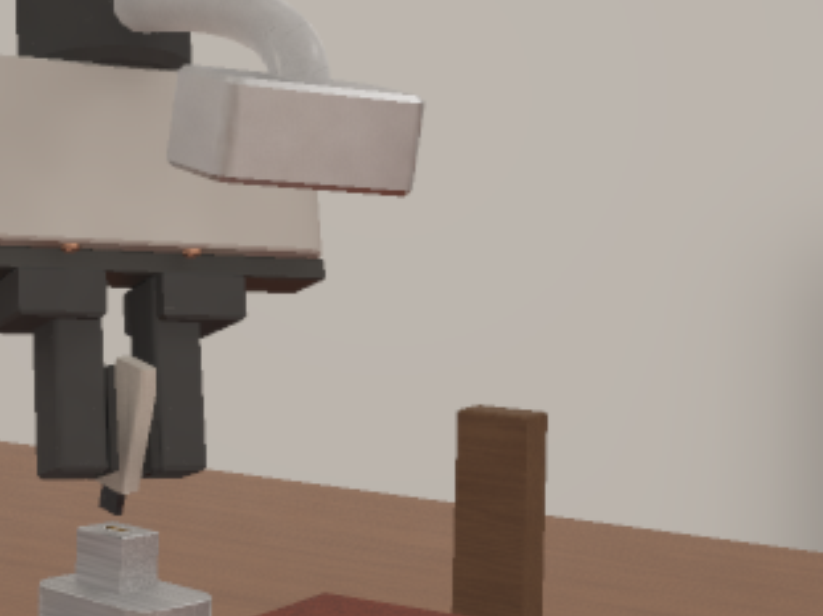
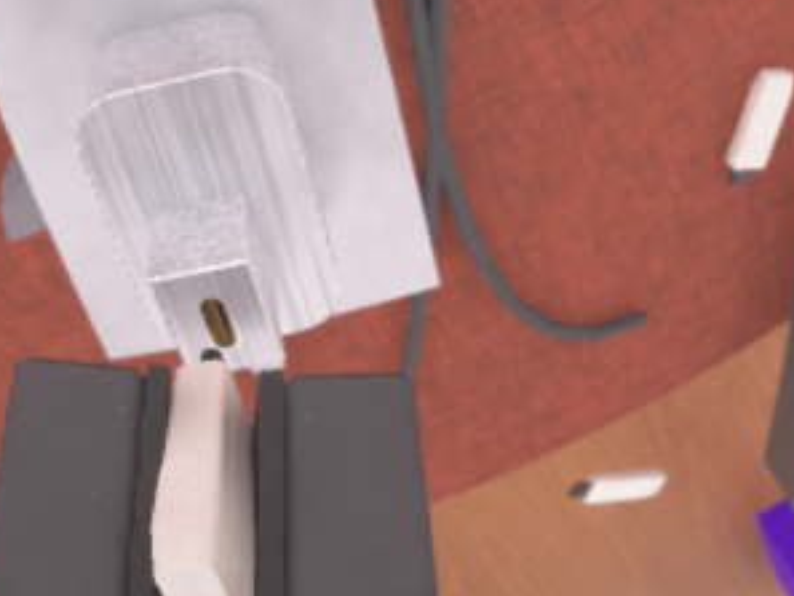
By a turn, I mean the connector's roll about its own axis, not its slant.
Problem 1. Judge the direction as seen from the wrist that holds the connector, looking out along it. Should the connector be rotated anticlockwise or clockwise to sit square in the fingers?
clockwise
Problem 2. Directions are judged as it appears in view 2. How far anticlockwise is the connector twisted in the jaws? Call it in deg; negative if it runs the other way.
19
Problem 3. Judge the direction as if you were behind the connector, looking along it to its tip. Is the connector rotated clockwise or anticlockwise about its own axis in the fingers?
anticlockwise
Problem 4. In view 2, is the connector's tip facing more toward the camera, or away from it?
away
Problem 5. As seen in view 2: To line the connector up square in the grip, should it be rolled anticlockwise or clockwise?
clockwise
